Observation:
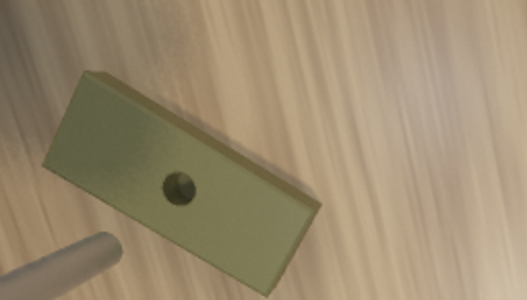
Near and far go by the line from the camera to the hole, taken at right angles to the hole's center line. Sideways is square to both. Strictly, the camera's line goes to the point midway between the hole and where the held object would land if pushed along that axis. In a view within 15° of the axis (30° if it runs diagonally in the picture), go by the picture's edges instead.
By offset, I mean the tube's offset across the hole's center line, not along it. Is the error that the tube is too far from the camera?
Yes
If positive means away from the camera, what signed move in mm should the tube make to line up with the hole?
-2.9 mm
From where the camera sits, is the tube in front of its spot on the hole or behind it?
behind
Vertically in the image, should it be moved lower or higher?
Higher
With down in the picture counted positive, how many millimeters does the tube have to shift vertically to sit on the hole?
-5.8 mm
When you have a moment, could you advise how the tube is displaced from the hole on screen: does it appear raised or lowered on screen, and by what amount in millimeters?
Lowered, 5.8 mm
